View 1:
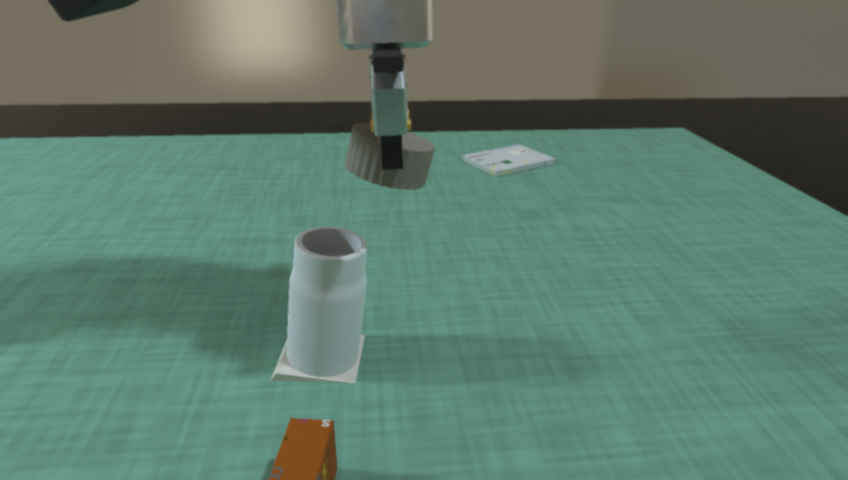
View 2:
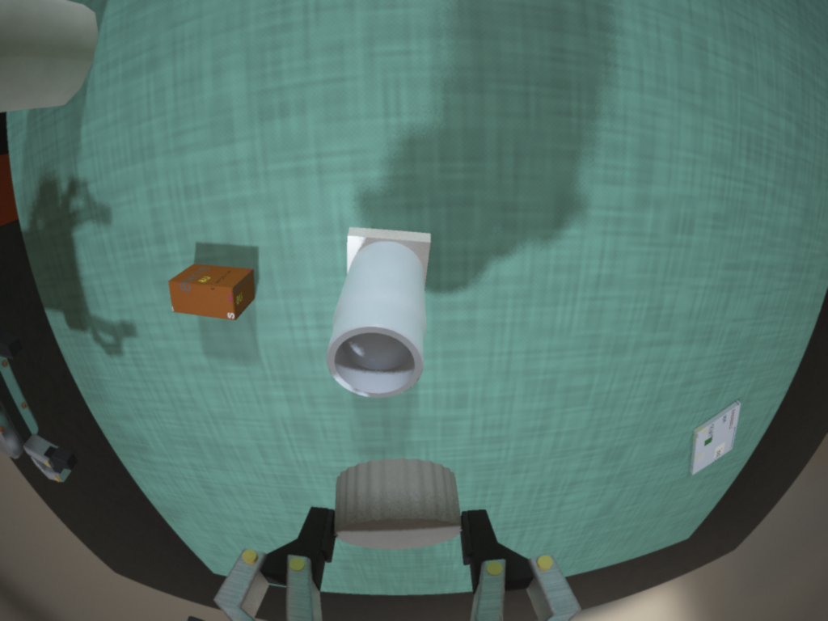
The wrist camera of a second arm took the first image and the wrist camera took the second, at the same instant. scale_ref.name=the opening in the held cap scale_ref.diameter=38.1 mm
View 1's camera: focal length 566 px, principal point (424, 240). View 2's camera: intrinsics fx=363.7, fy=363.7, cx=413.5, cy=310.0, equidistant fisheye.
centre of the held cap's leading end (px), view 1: (385, 173)
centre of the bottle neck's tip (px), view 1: (331, 241)
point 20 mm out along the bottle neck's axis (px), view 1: (334, 206)
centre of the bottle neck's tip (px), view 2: (374, 365)
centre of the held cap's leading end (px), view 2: (396, 483)
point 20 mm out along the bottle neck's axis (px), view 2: (369, 404)
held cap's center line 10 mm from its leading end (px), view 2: (397, 510)
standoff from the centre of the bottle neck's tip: 37.0 mm
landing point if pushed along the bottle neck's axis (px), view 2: (399, 407)
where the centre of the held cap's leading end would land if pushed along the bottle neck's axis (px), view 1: (377, 238)
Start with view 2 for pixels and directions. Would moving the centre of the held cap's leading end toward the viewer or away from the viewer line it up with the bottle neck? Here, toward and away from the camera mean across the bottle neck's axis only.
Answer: toward
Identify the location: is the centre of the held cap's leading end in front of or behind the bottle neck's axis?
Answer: behind
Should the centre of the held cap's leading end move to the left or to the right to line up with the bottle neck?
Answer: left
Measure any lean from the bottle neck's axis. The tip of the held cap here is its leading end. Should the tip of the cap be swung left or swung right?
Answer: It should be swung right.
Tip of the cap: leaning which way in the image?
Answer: Left
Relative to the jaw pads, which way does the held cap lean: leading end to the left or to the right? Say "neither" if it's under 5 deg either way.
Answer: neither
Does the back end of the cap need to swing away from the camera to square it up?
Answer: No
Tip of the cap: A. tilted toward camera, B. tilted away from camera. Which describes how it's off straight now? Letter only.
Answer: A
